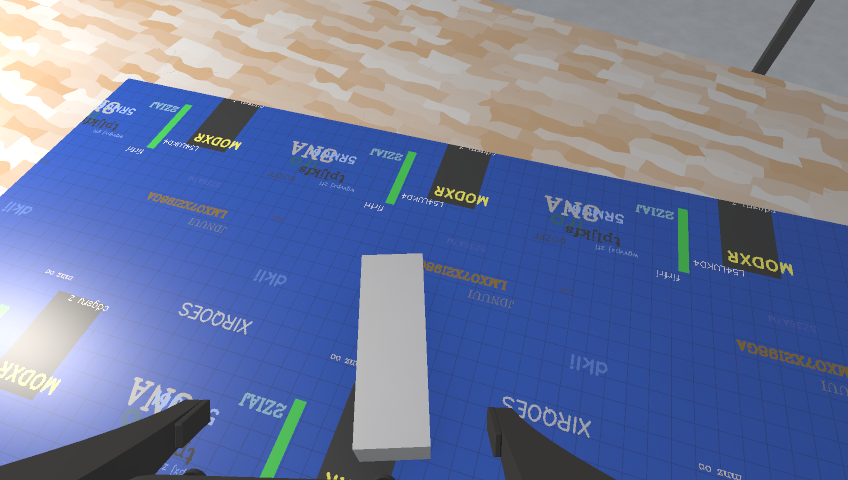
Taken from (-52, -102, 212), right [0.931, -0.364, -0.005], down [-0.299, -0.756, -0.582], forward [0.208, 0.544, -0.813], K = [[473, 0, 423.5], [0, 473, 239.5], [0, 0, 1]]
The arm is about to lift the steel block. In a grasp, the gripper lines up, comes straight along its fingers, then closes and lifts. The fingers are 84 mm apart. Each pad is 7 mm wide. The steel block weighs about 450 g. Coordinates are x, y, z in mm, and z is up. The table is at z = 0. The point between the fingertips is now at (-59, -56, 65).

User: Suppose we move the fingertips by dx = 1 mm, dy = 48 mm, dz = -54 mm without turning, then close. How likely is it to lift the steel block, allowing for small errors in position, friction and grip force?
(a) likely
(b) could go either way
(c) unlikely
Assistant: b

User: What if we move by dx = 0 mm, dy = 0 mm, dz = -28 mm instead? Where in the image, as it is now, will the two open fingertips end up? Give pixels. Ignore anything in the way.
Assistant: (240, 433) and (478, 439)

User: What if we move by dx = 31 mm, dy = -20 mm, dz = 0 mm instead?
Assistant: (327, 433) and (613, 441)

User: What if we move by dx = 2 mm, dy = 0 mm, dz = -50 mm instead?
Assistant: (264, 444) and (479, 450)

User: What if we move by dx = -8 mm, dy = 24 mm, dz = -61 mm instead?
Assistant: (238, 404) and (431, 409)

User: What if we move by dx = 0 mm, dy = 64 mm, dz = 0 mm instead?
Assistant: (190, 250) and (412, 254)

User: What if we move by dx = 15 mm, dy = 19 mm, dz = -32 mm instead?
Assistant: (275, 373) and (492, 378)

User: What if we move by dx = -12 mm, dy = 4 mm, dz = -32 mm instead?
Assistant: (207, 439) and (441, 446)

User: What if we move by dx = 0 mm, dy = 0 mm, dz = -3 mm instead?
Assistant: (215, 413) and (485, 420)
